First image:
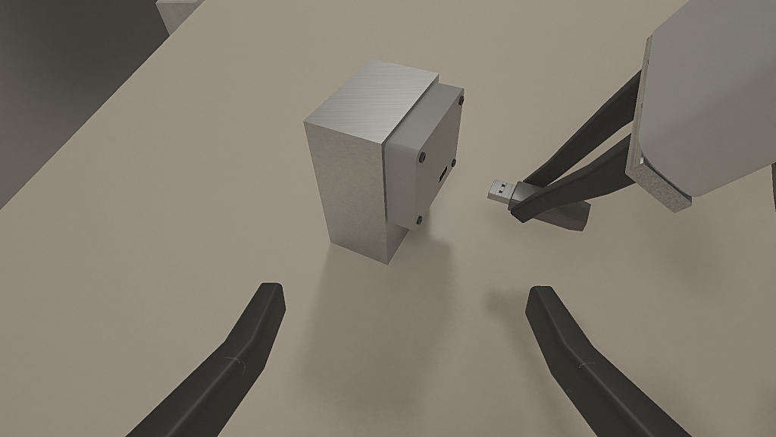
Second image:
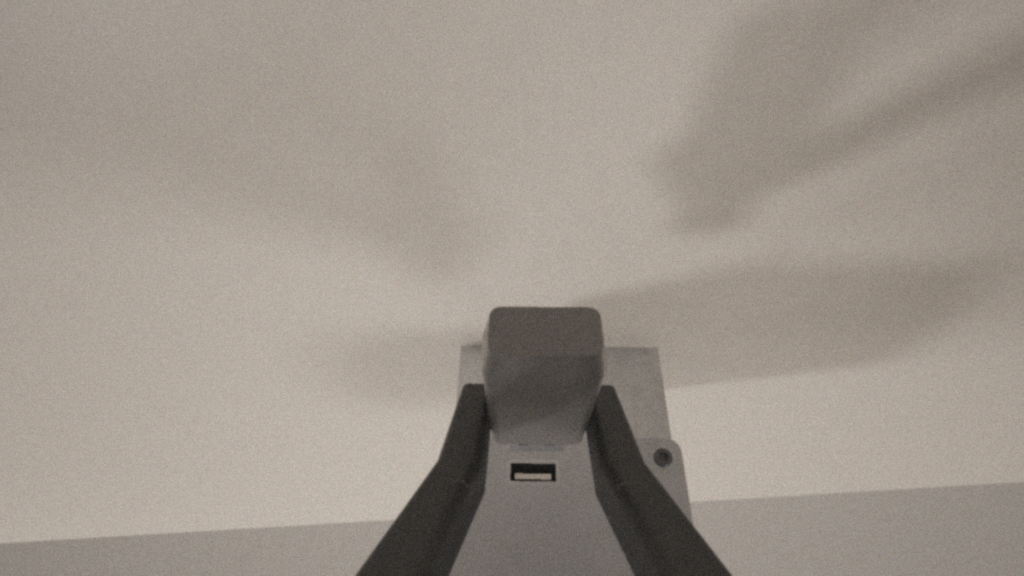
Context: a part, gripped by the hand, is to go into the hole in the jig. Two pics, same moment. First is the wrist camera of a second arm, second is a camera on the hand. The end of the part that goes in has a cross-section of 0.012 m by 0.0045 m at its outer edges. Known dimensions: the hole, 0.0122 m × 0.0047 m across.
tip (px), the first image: (491, 188)
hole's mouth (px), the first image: (443, 174)
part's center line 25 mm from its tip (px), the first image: (536, 202)
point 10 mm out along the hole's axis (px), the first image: (459, 179)
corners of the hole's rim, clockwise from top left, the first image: (447, 164), (446, 170), (438, 183), (439, 177)
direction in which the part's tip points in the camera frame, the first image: [-0.89, -0.32, 0.32]
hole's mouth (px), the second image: (533, 472)
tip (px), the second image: (535, 441)
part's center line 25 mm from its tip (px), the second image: (539, 399)
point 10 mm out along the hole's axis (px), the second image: (533, 462)
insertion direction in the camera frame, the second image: [0.01, 0.53, 0.85]
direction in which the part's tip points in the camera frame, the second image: [0.01, 0.54, 0.84]
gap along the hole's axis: 28.2 mm
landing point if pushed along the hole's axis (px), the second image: (533, 472)
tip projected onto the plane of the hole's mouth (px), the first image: (443, 174)

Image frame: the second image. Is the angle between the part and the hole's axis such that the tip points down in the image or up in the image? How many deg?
0 degrees

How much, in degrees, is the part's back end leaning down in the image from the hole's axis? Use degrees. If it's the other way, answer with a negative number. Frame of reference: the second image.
0
